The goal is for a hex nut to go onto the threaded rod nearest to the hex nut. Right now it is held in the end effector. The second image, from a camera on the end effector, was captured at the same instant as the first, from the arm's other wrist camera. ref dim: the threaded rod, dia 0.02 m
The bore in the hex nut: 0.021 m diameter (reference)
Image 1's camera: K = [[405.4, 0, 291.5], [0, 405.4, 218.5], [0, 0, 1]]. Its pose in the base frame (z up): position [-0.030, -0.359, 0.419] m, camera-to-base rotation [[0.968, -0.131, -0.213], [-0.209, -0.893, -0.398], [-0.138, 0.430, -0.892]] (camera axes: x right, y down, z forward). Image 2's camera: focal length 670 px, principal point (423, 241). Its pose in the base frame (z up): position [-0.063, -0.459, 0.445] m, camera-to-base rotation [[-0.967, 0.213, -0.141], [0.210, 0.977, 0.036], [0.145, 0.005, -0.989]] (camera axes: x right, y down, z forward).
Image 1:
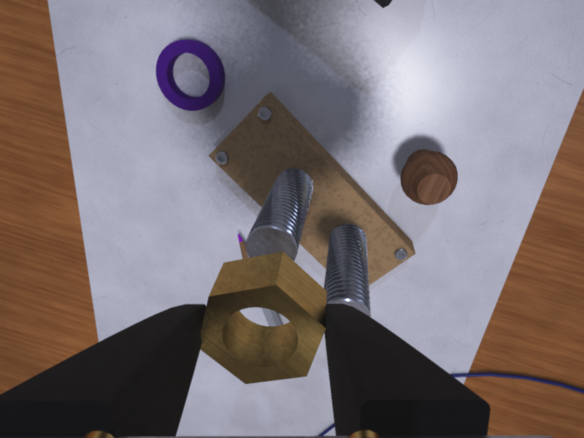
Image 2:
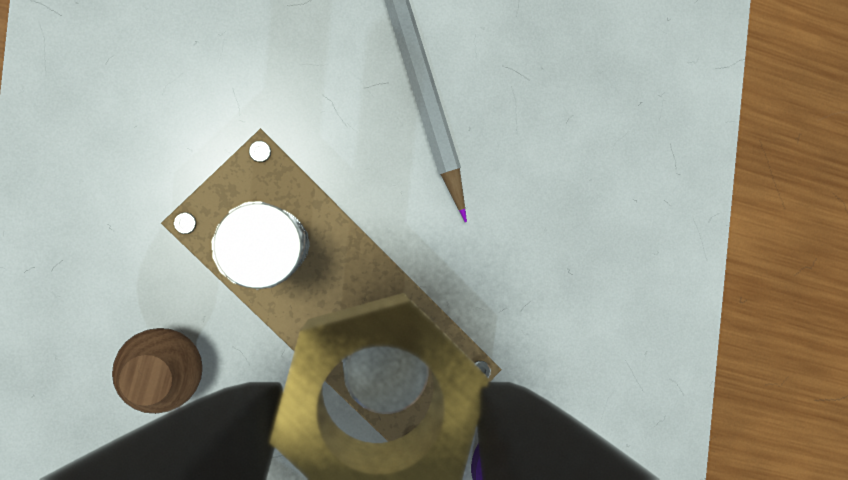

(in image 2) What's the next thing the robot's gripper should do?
Tilt the hex nut's back end 3° right, pivoting on its leading end. Shift the hex nut 4.2 mm right and 2.5 mm down in the image. Then push it straight on.
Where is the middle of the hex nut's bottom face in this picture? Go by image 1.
(268, 299)
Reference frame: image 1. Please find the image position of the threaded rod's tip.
(270, 249)
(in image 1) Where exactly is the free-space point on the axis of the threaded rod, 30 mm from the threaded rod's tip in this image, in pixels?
(252, 299)
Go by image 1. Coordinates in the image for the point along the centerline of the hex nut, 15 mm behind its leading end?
(260, 333)
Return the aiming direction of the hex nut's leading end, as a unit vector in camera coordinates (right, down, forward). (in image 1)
[0.09, -0.44, 0.90]
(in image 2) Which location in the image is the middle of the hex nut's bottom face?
(378, 387)
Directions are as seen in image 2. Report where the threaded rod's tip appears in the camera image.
(387, 372)
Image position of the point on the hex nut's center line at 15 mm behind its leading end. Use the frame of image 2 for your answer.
(380, 407)
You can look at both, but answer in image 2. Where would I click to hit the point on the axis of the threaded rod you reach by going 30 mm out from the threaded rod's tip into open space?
(402, 404)
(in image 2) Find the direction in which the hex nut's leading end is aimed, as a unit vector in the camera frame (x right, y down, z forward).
[-0.09, 0.00, 1.00]
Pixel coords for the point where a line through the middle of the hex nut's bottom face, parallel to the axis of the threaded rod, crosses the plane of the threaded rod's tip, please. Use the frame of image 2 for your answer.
(369, 362)
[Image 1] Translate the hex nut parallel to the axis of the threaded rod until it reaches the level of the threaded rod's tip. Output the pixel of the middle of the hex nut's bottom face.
(281, 256)
